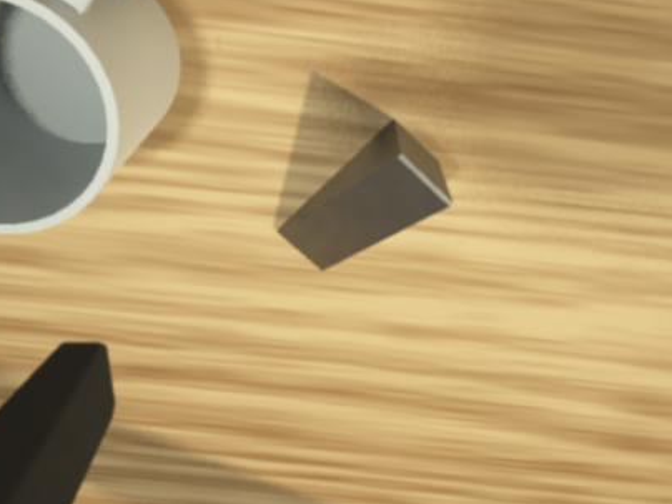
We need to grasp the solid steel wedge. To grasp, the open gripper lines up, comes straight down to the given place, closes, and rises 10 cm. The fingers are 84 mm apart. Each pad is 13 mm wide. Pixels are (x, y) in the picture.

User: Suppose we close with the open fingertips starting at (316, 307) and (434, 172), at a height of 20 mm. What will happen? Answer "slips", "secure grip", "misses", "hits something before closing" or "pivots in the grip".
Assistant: hits something before closing
